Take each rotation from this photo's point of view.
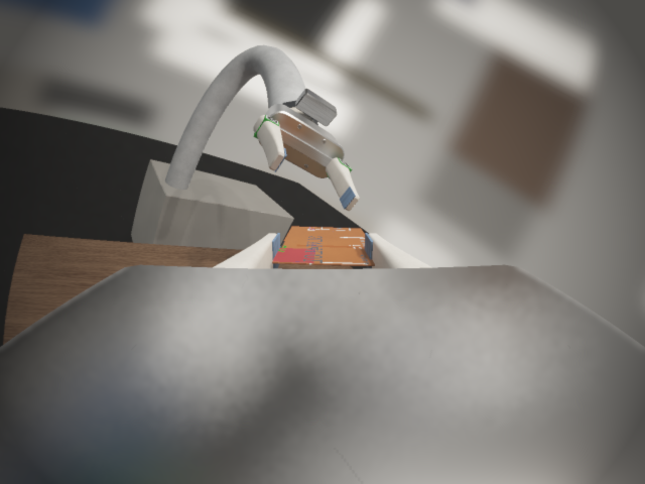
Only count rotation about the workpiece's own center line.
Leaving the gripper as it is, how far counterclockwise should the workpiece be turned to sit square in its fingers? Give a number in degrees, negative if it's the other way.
2
